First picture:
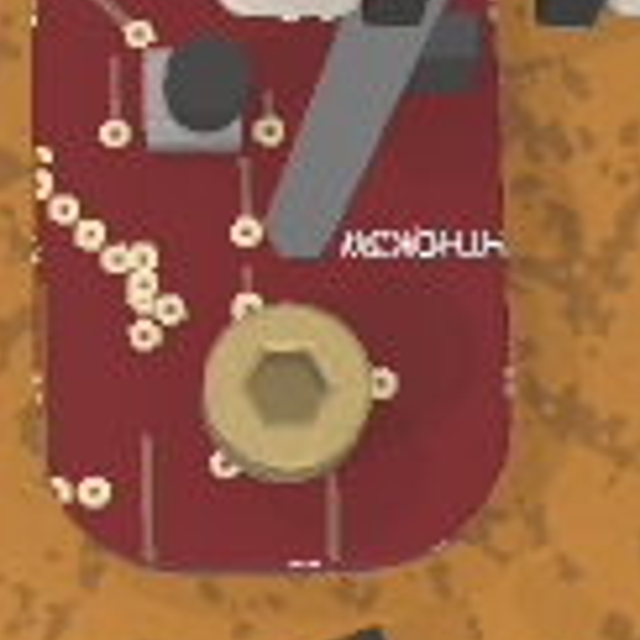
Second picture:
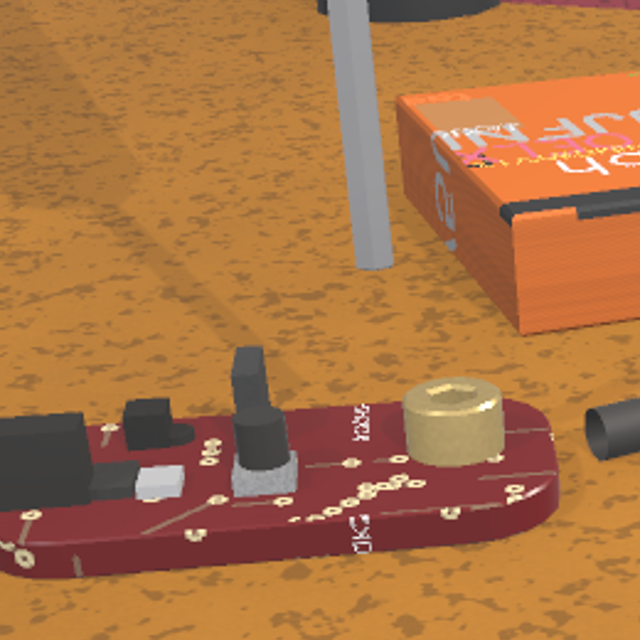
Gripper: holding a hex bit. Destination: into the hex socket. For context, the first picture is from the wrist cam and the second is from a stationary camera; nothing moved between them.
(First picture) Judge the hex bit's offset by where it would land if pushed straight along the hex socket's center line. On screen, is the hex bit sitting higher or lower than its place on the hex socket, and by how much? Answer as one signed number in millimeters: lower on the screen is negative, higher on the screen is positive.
+6.6 mm
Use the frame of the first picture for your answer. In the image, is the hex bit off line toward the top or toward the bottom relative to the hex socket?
Toward the top
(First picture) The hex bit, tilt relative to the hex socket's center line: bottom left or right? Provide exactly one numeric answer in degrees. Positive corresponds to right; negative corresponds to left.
-3
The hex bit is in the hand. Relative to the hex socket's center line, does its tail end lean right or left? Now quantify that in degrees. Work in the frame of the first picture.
right, 3 deg
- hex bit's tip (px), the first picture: (298, 227)
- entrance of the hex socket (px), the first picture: (288, 384)
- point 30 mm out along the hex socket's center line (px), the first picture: (315, 282)
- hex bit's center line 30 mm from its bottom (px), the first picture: (358, 90)
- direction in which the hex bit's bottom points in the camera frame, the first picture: [-0.05, 0.21, 0.98]
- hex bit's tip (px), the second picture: (375, 266)
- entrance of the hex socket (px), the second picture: (451, 393)
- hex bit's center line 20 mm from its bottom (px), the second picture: (354, 71)
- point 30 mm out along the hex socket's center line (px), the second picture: (426, 118)
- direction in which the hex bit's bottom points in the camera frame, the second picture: [0.02, 0.91, 0.42]
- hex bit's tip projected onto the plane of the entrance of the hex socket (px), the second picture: (389, 398)
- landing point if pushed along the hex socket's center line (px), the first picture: (286, 280)
